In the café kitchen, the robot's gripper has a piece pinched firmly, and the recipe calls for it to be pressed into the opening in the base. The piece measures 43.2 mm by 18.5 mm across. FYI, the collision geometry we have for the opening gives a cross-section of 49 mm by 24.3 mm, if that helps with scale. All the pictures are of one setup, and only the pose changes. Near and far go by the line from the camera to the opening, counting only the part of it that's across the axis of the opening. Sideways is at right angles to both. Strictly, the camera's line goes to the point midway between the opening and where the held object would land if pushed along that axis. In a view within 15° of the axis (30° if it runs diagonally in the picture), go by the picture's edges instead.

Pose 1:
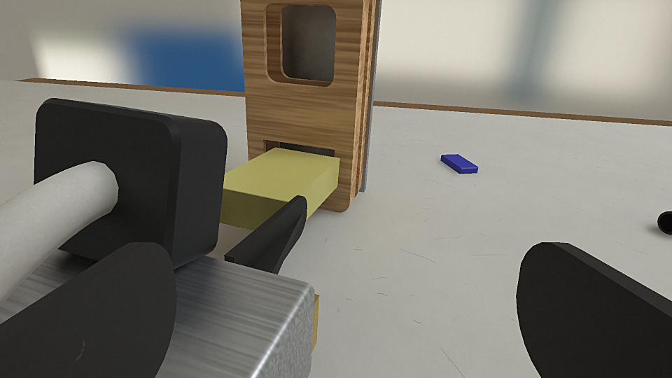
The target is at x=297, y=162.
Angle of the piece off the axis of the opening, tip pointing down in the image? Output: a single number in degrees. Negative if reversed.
3
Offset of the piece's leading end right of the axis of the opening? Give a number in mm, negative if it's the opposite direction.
7.7
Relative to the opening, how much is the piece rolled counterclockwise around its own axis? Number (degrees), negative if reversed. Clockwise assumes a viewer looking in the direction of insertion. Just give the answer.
-1
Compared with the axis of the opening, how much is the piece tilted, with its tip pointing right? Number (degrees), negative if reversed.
0
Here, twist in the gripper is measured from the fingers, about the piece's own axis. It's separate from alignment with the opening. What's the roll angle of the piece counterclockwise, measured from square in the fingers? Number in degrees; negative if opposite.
0
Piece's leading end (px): x=306, y=166
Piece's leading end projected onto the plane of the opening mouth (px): x=309, y=164
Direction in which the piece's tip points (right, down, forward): [0.30, -0.33, 0.89]
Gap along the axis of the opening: 4.7 mm

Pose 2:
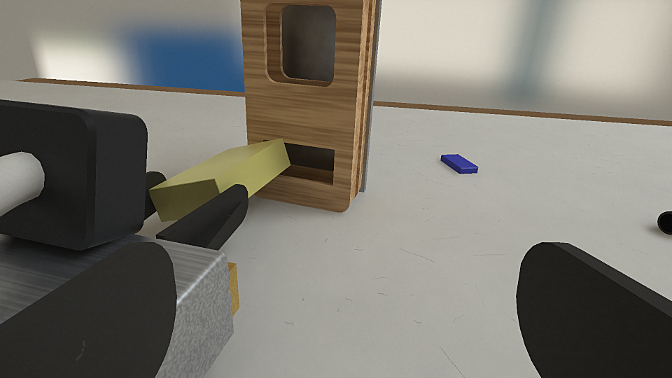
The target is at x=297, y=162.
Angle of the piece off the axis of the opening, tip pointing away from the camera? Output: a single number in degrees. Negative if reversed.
0
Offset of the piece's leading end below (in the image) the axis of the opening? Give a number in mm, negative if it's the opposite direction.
-17.6
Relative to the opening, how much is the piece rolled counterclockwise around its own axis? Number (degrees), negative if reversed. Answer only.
18
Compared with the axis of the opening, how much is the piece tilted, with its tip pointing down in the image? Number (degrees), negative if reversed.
0
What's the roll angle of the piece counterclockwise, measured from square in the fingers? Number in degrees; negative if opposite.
18
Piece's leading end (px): x=258, y=156
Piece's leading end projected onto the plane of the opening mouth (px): x=258, y=156
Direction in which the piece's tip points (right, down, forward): [0.30, -0.37, 0.88]
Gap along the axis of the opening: 0.1 mm

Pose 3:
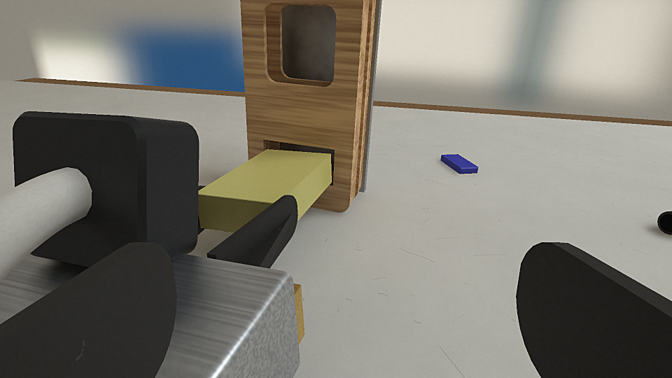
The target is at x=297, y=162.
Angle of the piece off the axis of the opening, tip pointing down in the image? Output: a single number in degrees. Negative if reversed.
0
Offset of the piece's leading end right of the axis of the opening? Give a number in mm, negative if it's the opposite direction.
3.1
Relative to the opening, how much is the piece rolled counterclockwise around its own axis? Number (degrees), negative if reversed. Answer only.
4
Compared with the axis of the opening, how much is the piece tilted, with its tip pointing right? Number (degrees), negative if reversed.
0
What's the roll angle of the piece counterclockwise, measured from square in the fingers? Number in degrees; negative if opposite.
0
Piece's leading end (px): x=299, y=165
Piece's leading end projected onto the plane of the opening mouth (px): x=302, y=162
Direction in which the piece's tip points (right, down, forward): [0.30, -0.37, 0.88]
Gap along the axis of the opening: 5.1 mm

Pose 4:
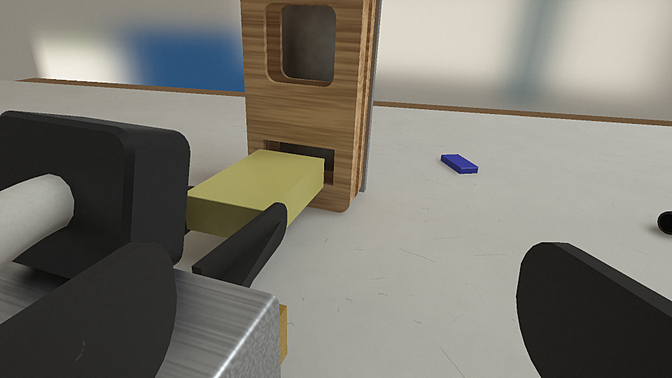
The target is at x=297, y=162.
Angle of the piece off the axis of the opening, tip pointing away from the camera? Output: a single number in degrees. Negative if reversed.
0
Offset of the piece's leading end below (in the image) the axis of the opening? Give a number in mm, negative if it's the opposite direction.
0.0
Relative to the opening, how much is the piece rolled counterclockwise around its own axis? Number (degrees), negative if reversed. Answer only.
0
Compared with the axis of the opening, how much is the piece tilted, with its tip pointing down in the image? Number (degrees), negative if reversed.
0
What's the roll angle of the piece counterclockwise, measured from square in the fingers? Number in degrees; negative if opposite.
0
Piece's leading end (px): x=291, y=167
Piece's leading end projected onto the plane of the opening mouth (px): x=297, y=162
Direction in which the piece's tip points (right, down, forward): [0.30, -0.37, 0.88]
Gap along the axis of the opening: 10.3 mm

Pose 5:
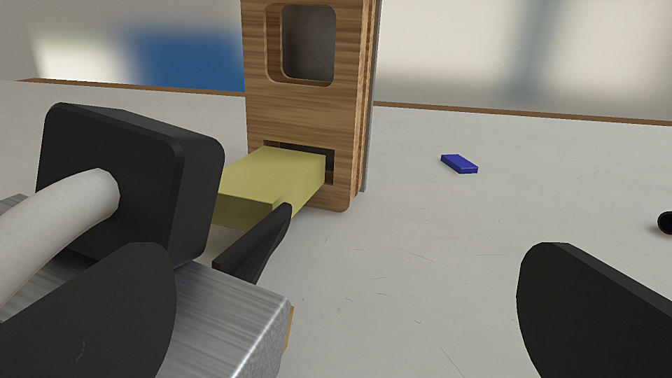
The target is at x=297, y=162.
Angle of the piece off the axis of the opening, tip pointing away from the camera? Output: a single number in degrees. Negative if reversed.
0
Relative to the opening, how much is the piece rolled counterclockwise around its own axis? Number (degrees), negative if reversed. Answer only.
-1
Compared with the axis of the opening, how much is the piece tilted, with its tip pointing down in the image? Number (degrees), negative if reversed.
0
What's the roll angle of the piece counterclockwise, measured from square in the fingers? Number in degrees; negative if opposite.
8
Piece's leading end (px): x=294, y=163
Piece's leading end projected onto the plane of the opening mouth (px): x=294, y=163
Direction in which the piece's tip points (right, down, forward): [0.30, -0.37, 0.88]
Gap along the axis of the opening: 0.2 mm

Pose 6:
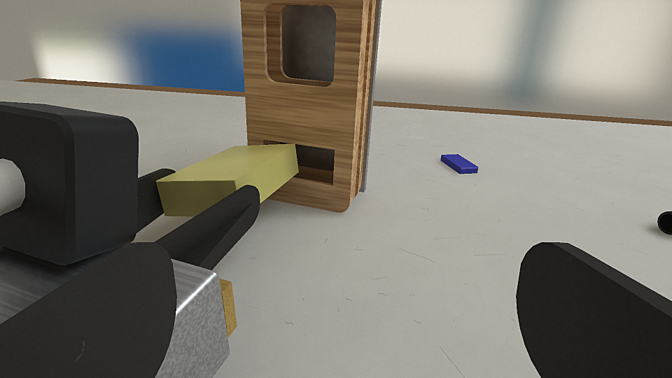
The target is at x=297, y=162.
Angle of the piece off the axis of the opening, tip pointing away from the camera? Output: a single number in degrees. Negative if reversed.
4
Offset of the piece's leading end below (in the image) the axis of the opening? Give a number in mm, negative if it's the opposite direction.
-13.8
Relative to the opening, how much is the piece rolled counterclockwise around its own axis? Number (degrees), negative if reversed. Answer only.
9
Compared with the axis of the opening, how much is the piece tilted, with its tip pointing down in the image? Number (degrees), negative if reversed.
1
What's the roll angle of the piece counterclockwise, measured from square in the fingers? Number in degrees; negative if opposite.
10
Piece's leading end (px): x=266, y=158
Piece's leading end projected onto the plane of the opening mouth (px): x=269, y=156
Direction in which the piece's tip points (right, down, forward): [0.27, -0.33, 0.91]
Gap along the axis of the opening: 5.3 mm

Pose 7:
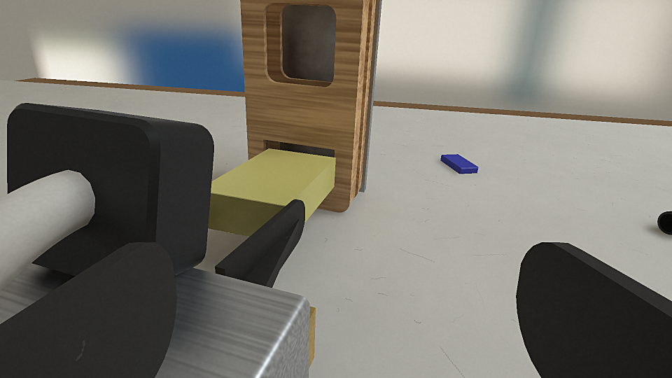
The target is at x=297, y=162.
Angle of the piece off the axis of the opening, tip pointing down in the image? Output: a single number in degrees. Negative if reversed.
2
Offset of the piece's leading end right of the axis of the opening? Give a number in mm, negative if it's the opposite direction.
7.4
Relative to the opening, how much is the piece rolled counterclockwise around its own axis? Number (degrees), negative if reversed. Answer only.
0
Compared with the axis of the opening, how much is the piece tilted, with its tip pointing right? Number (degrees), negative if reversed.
-2
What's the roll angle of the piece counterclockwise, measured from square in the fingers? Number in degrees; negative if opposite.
0
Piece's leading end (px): x=301, y=167
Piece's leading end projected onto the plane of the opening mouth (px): x=308, y=161
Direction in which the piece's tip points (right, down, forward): [0.27, -0.35, 0.90]
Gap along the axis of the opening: 11.7 mm

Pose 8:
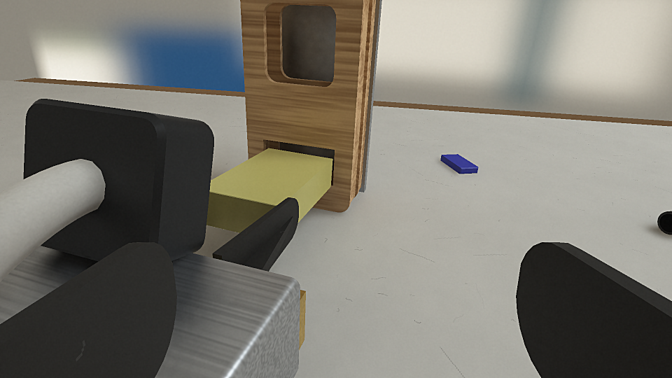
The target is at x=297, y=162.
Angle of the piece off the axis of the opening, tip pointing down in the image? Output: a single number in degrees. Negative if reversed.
1
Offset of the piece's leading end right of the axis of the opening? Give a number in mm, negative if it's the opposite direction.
3.4
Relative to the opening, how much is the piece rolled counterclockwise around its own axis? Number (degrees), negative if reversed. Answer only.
-1
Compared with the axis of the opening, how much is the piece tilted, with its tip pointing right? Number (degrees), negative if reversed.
0
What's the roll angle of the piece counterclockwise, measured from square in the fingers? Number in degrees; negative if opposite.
-1
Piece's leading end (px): x=299, y=167
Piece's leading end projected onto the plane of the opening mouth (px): x=302, y=164
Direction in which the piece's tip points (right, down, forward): [0.30, -0.35, 0.89]
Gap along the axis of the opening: 5.1 mm
